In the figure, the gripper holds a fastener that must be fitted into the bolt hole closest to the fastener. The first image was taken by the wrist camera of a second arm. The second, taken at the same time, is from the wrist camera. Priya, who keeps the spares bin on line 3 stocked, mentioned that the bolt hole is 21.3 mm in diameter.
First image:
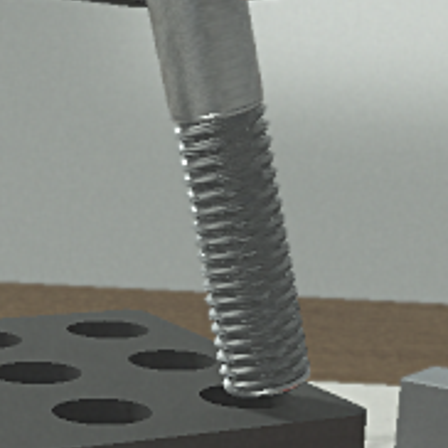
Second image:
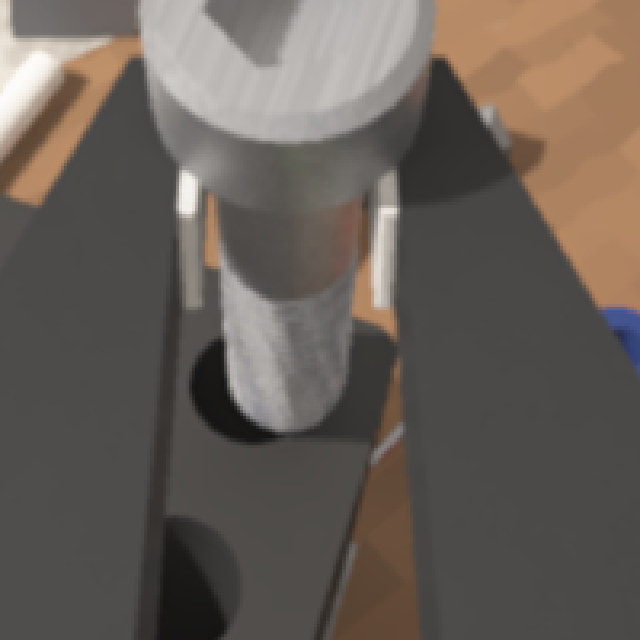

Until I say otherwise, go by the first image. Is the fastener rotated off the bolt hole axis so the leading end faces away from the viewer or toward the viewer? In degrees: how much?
7° away
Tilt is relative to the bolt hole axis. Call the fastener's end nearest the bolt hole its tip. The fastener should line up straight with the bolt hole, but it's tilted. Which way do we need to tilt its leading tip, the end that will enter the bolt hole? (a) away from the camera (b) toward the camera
b
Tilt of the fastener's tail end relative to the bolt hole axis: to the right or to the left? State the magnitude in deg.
13° left
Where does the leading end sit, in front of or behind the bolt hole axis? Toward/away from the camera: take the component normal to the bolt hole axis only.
In front
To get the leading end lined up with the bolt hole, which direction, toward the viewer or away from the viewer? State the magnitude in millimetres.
4 mm away
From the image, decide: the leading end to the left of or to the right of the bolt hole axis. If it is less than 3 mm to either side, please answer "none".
Right
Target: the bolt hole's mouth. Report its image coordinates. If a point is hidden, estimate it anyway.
(246, 396)
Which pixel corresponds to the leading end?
(267, 381)
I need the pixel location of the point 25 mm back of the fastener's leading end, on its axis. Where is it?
(247, 271)
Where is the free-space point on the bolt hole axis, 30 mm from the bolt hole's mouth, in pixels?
(253, 259)
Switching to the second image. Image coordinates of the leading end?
(287, 373)
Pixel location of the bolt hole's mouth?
(251, 385)
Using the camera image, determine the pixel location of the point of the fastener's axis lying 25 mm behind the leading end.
(287, 321)
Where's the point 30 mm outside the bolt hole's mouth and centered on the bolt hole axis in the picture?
(266, 280)
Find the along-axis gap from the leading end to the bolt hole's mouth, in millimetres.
4
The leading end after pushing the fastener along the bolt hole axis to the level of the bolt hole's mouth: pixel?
(285, 388)
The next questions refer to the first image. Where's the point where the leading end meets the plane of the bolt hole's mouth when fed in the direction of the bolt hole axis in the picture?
(266, 401)
